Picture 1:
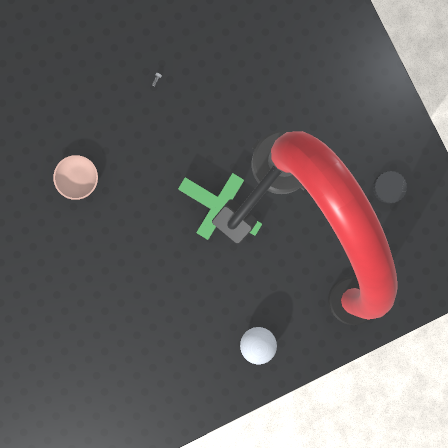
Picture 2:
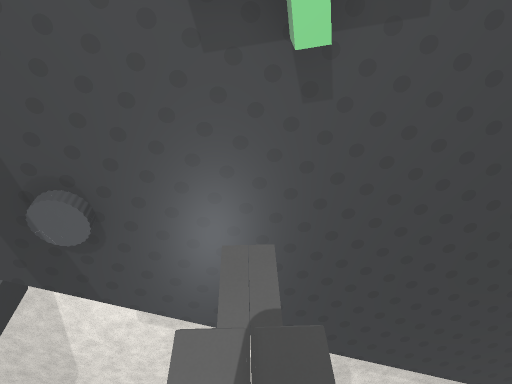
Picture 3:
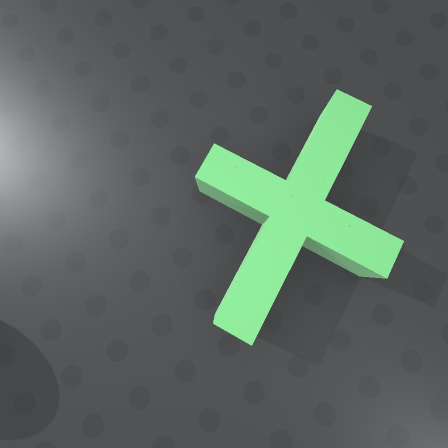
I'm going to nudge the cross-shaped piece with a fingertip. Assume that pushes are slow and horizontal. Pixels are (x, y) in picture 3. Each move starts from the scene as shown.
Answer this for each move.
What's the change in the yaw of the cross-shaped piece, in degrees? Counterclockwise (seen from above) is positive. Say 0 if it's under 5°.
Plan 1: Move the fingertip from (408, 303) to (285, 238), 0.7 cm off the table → -11
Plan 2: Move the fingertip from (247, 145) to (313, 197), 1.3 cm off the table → -18
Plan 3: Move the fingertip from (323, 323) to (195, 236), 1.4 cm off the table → -44
